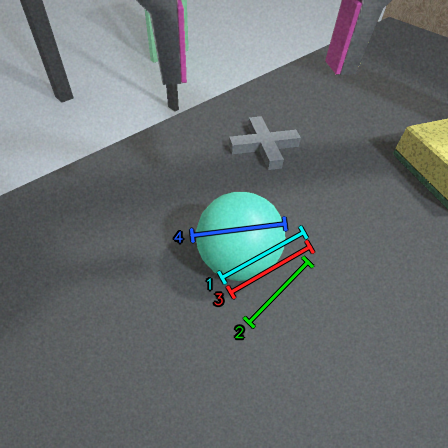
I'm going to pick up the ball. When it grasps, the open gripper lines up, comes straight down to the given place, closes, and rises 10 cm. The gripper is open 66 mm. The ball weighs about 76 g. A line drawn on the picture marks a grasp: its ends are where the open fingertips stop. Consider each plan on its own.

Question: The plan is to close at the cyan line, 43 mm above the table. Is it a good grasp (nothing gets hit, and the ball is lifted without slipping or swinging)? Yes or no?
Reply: No

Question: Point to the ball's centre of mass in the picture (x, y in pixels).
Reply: (240, 235)

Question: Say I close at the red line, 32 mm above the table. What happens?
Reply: A finger catches its edge, and pushes it aside.

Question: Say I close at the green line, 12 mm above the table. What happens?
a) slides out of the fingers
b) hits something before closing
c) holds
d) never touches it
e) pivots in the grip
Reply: d
